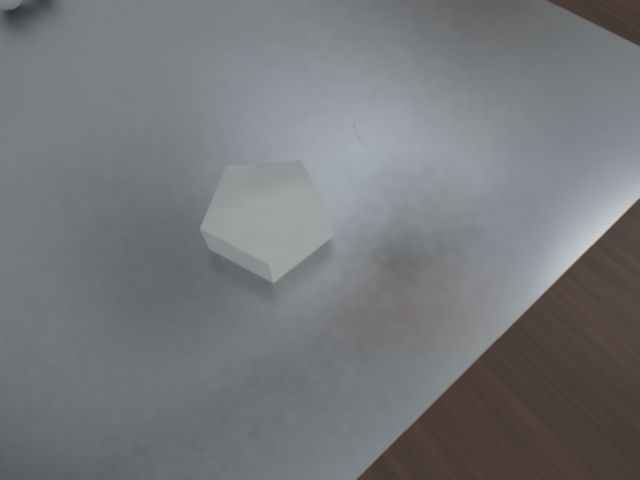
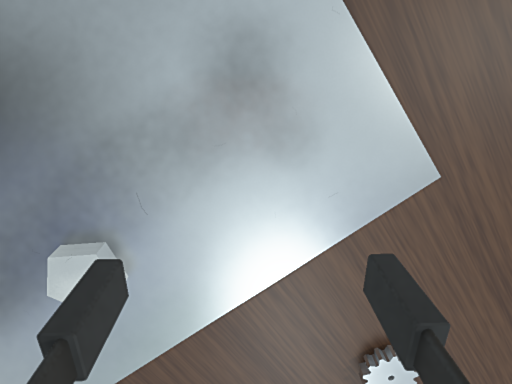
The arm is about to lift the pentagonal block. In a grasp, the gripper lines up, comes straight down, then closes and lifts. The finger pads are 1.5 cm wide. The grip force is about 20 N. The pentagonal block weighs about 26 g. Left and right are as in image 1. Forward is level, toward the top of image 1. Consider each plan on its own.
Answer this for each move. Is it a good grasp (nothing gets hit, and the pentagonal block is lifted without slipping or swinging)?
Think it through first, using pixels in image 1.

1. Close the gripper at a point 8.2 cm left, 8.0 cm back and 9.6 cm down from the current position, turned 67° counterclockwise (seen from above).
Open fingertips: [298, 340] and [371, 161]
Their height above the table: 0.4 cm
Way in: clear.
The fingers overlap it by 1.2 cm from their tips.
They only catch its edge, so the first finger pushes it aside.
Answer: No.

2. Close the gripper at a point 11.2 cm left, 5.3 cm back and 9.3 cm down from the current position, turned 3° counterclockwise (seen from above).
Open fingertips: [168, 192] and [374, 174]
Their height above the table: 0.7 cm
Way in: clear.
The fingers overlap it by 0.9 cm from their tips.
Width at the pads: 3.9 cm
Once gripped, the pads press on it about 20° from head-on.
Weight: about 26 g
Center of mass: [268, 216], 1.8 cm horizontally from the middle of where it's gripped
The pads can hold that.
Answer: Yes.

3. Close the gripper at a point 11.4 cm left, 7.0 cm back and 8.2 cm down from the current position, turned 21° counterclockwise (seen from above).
Open fingertips: [146, 237] and [363, 163]
Their height above the table: 1.9 cm
Way in: clear.
Between the pads: nothing. They close 0.3 cm short of it.
Answer: No.
